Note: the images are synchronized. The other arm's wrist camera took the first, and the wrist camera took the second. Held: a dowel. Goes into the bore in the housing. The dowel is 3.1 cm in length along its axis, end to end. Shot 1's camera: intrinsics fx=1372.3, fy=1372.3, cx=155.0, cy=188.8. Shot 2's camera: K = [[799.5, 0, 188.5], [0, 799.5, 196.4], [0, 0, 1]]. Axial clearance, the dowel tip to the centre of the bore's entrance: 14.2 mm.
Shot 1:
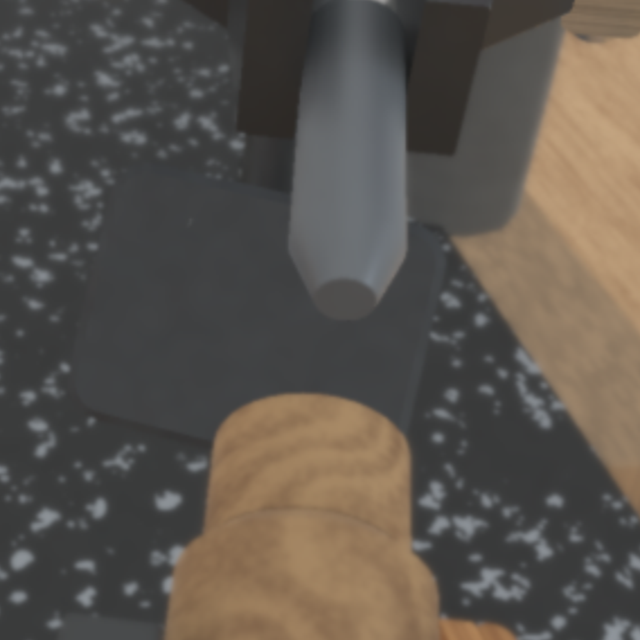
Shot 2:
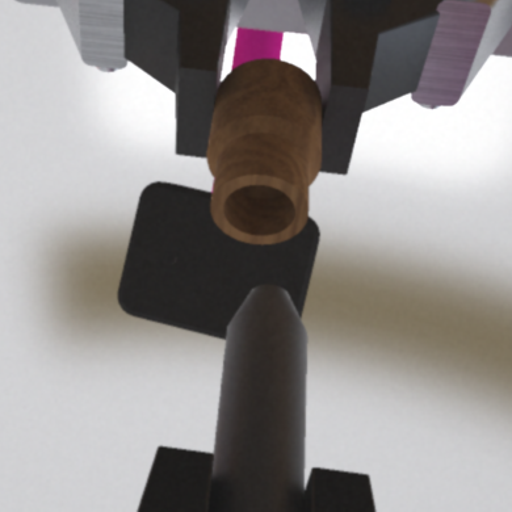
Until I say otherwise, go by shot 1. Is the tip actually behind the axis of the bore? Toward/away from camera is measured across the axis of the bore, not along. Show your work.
Tip at (345, 299), bore at (311, 454)
Gap along the axis ≈ 14.2 mm
Pushed straight in, it lands at (339, 466)
Its miss has a component of 9.7 px away from the viewer
Scale that way ≈ 9.32 px/mm
Offset = 9.7 / 9.32 = 1.0 mm
Answer: Yes
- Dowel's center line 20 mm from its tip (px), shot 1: (351, 116)
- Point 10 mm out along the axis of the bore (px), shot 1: (317, 334)
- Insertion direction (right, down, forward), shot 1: [-0.13, 0.69, -0.72]
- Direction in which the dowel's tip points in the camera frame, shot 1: [-0.12, 0.69, -0.72]
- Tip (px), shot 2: (269, 297)
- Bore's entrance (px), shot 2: (259, 211)
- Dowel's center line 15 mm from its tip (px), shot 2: (261, 416)
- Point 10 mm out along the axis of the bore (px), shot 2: (254, 271)
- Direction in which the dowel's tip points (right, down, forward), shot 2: [0.12, -0.69, 0.71]
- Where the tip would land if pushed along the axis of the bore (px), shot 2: (275, 208)
